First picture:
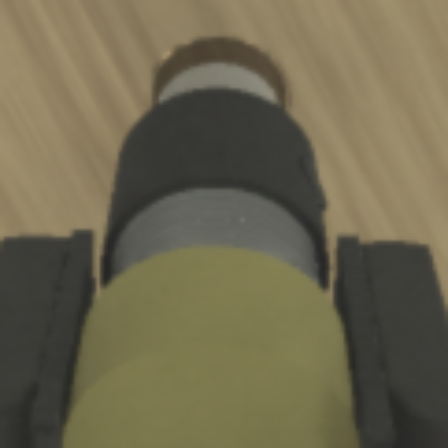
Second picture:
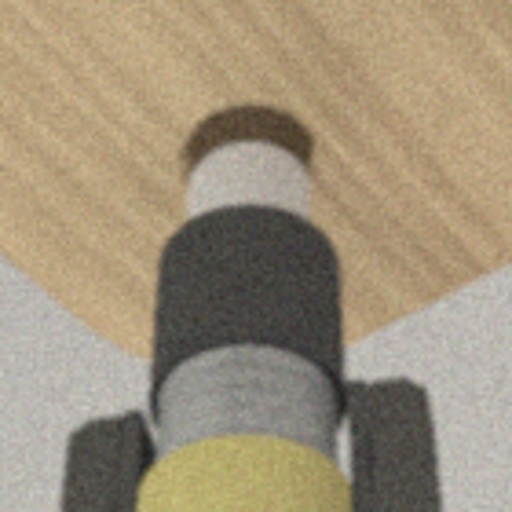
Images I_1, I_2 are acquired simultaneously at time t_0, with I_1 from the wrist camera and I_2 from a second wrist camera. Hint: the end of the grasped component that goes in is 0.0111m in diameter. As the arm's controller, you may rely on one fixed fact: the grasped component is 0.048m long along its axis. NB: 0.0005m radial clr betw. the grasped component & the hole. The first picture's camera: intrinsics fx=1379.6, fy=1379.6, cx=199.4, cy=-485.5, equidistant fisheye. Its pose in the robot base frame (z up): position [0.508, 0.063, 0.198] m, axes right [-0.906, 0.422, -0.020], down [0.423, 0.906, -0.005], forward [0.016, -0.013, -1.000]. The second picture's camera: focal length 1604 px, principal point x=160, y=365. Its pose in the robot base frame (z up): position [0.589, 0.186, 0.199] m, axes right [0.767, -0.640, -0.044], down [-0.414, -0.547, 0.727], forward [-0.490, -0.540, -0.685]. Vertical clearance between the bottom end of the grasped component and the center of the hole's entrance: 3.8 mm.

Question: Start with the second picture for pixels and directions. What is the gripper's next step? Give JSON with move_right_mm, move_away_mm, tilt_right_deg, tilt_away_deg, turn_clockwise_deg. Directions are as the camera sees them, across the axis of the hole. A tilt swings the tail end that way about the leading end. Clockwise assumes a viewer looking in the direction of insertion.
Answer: {"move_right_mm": 0.0, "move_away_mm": 0.0, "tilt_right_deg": 0, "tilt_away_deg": 0, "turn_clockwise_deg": 0}
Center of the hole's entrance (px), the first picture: x=218, y=100
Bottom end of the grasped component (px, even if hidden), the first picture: x=218, y=117
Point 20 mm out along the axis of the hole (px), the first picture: x=216, y=203
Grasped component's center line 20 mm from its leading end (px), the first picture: x=215, y=226
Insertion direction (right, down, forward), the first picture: [0.02, 0.01, 1.00]
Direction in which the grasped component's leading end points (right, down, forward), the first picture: [0.02, 0.01, 1.00]
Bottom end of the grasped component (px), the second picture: x=249, y=187
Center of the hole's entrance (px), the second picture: x=249, y=160
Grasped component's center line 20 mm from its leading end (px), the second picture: x=248, y=343
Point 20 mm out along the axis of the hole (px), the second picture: x=248, y=311
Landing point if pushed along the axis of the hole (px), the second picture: x=249, y=160
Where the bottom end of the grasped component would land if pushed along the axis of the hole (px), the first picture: x=218, y=100
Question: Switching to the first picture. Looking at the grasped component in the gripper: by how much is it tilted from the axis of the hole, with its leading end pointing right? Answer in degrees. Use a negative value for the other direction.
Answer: 0
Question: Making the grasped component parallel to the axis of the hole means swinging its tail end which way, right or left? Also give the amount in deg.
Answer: 0°
